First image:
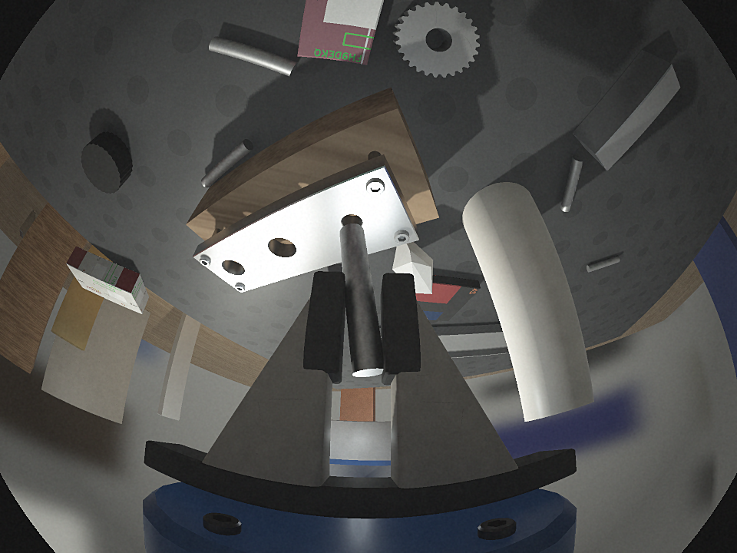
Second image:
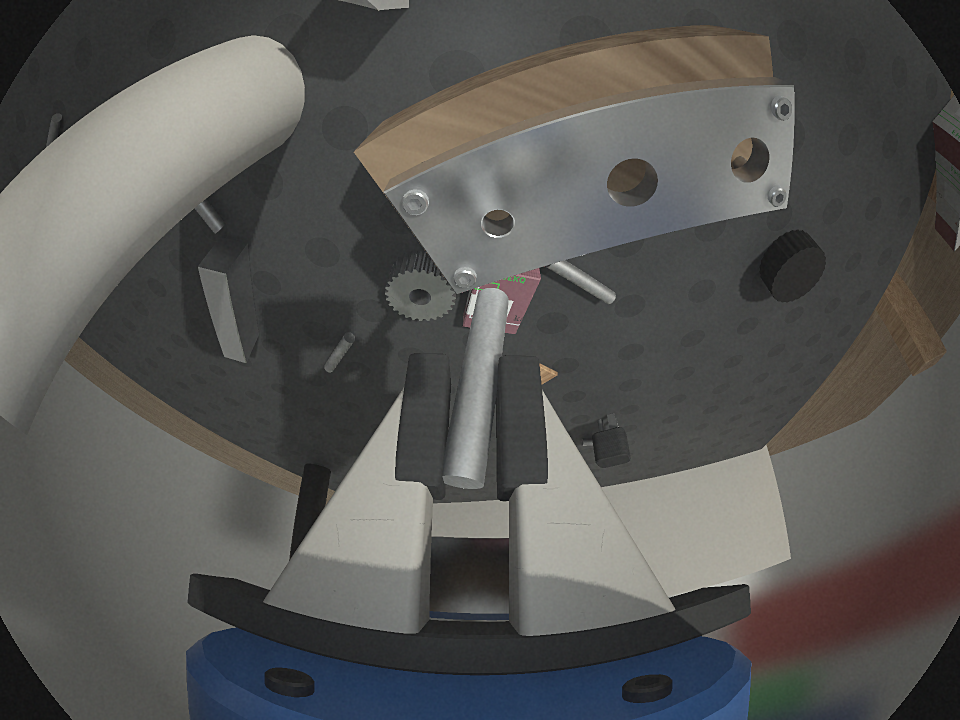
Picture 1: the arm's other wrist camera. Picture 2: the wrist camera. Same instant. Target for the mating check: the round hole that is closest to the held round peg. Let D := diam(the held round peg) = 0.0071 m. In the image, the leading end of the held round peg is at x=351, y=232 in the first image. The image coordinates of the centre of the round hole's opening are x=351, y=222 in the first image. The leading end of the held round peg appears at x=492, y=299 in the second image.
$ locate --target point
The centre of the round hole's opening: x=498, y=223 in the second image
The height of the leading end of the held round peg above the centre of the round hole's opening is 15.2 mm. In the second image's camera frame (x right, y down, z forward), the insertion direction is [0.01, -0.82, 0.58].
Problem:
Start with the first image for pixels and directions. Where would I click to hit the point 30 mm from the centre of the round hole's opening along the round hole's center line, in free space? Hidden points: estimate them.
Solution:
x=346, y=294
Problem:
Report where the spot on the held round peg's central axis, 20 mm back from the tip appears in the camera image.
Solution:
x=358, y=290
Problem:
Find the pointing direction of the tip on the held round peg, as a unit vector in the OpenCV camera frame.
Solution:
[-0.12, -0.82, 0.56]
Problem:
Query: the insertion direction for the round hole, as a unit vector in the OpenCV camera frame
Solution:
[0.01, -0.82, 0.57]
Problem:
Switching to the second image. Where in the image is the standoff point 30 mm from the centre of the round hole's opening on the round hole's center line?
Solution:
x=503, y=317
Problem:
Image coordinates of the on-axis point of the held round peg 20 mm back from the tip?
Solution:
x=479, y=375
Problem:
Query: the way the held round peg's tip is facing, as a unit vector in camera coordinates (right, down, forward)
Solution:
[0.14, -0.80, 0.58]
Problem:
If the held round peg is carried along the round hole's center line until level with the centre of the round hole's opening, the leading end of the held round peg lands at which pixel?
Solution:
x=491, y=258
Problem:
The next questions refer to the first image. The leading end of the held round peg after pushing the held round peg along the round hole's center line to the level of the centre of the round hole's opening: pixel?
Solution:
x=354, y=200
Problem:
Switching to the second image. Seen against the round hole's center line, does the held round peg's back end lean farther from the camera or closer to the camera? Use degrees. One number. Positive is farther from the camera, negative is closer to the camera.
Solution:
-0.9
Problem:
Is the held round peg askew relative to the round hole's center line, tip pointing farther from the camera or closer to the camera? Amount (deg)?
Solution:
0.9° farther
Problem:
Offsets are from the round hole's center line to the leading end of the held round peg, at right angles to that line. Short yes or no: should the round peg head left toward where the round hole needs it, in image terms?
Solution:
No
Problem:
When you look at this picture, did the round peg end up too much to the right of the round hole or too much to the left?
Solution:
left
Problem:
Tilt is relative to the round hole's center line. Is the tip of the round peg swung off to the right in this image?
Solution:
Yes.
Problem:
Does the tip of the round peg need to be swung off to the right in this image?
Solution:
No.
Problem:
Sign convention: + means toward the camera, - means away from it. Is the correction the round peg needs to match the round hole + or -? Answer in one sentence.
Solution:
The correction is +.
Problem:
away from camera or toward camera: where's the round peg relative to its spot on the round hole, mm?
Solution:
away from camera, 10 mm
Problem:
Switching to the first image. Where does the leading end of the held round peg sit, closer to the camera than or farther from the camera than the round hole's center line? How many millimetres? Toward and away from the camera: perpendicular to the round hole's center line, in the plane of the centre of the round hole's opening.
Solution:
10 mm closer
